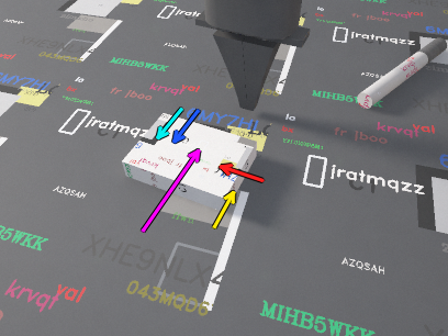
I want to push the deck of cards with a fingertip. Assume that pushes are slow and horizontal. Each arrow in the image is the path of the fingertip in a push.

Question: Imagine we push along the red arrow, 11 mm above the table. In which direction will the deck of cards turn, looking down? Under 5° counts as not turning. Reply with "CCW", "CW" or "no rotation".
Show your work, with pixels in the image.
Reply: The push goes from (262, 180) to (221, 166).
In the image, it goes mostly left.
The center of mass is at (191, 158).
The push's line passes through the center of mass.
Pushing left, through the center of mass, slides it with almost no turn.
Answer: no rotation
